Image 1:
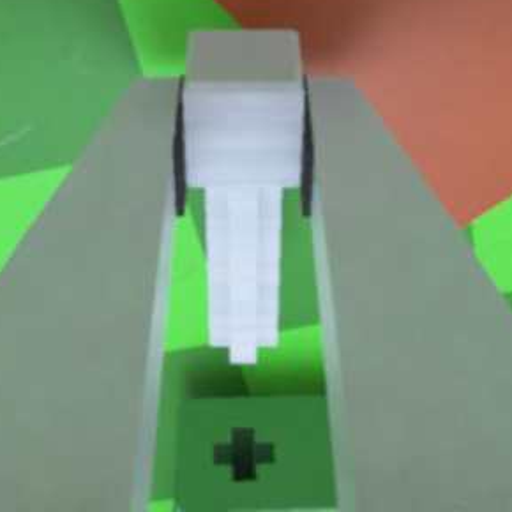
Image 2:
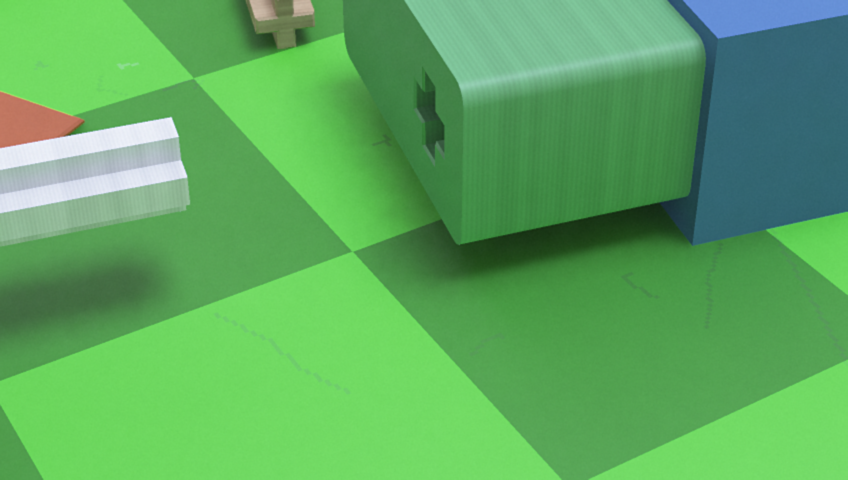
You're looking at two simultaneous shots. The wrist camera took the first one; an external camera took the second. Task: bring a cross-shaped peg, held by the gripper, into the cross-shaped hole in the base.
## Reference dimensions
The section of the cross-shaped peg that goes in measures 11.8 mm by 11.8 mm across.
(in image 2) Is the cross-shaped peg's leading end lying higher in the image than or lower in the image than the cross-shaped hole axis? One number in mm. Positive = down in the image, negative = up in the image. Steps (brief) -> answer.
Leading end at (178,164), cross-shaped hole at (428,117)
Gap along the axis ≈ 34.0 mm
Pushed straight in, it lands at (428,116)
Its miss has a component of 0.2 px up in the image
Scale that way ≈ 7.49 px/mm
Offset = 0.2 / 7.49 = 0.0 mm
Final answer: 0.0
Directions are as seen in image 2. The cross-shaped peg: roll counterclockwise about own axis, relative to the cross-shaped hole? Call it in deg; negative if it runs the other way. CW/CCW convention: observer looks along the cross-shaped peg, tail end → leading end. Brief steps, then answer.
Across its leading end, its midline runs from (174,127) to (182,200)
Matched to the cross-shaped hole, that would run from (174,126) to (183,200)
So it's rolled about 2° clockwise
Final answer: -2
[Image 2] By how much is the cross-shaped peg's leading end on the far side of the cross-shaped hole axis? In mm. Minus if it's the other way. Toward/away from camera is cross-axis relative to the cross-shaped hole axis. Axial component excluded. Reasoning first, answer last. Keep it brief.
Image 2: leading end at (178,164), cross-shaped hole at (428,117)
Image 1: leading end at (243,336), cross-shaped hole at (243,452)
Let g be the gap along the axis, d the offset away from image 2's camera, and s the offset downward in image 2
s ≈ 0.0 mm
In image 2 it looks 32.7 mm out along the axis: 0.96 g + 0.27 d = 32.7
In image 1 it looks 0.0 mm across the axis (right is positive): 0.8 d - 0.6 s = 0.0
Solving: g = 34.1 mm, d = 0.0 mm
Final answer: 0.0
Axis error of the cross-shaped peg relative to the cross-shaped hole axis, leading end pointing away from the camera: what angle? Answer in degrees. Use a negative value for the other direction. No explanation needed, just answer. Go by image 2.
0
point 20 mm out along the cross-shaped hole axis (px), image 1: (243,387)
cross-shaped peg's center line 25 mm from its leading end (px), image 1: (243,231)
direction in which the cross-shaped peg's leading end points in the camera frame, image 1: [0.00, 0.84, 0.55]
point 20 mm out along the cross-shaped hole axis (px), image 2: (283,144)
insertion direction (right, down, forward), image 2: [0.95, -0.20, 0.25]
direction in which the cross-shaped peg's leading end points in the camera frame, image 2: [0.95, -0.20, 0.25]
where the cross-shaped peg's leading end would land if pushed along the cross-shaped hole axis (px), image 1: (243,452)
